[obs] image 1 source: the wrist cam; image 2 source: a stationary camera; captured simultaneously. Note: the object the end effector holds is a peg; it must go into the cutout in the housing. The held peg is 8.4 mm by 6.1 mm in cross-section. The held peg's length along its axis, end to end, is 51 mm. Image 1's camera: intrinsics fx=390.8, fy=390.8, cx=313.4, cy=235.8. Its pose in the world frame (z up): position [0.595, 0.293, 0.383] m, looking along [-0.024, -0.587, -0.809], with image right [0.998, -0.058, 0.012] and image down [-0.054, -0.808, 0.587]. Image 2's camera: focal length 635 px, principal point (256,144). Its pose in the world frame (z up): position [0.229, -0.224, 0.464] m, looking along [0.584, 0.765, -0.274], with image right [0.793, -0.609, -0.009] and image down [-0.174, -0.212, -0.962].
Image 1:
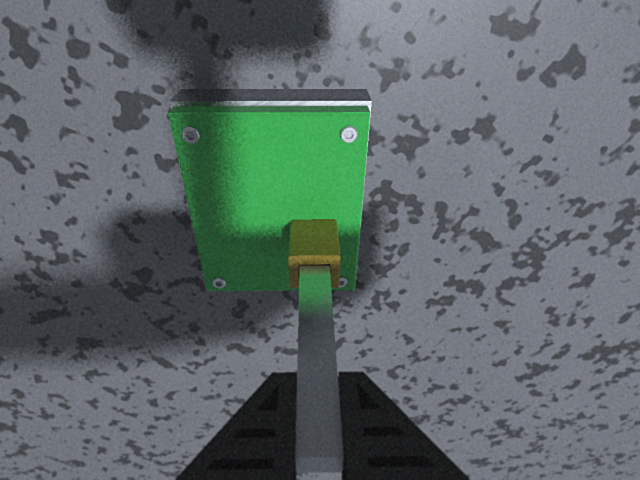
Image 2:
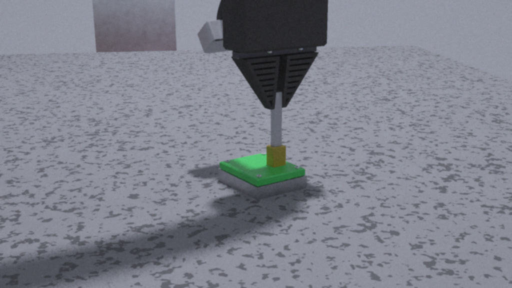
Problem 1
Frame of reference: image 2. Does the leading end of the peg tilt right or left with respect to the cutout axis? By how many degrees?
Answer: 0°
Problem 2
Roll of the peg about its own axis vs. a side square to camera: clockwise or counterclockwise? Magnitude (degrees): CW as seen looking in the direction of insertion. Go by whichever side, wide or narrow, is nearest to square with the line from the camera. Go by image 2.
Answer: Hard to tell from this view: probably between 2° clockwise and 50° counterclockwise. A closer look or another angle would help.
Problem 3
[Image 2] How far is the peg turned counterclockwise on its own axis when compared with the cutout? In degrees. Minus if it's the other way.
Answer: 0
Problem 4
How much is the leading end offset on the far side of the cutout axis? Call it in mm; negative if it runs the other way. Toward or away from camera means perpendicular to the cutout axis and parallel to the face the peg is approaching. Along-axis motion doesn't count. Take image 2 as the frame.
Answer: +0.1
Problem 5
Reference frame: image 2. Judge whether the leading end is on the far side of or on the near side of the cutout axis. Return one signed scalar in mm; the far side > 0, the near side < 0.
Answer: +0.1
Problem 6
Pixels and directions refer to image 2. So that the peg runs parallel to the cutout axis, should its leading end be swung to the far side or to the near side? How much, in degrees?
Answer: 0°
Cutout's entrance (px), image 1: (314,273)
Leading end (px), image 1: (314,273)
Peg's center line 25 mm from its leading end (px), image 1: (316,345)
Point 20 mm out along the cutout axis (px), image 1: (315,327)
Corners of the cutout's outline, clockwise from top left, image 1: (298,264), (330,264), (329,281), (299,281)
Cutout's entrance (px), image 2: (276,145)
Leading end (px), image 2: (276,145)
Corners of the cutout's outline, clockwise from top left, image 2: (270,145), (277,144), (281,145), (274,147)
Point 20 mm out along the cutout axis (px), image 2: (276,125)
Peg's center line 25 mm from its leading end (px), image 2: (276,119)
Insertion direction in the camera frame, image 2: [0.01, 0.96, 0.27]
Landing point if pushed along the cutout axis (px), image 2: (276,145)
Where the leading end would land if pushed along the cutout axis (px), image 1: (314,273)
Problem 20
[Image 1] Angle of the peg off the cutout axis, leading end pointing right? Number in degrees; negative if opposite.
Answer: 0
